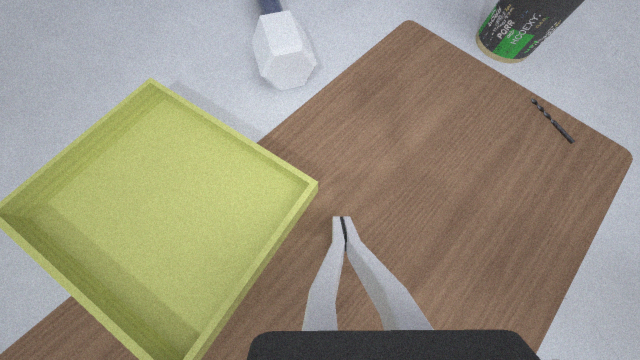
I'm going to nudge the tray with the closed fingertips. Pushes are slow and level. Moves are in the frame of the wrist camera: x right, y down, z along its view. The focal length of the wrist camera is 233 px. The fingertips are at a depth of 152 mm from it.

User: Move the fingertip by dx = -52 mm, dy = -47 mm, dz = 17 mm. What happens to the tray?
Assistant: It slides, and turns counterclockwise by about 20° (seen from above).

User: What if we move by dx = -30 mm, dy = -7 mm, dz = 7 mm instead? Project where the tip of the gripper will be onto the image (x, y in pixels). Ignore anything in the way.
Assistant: (296, 212)
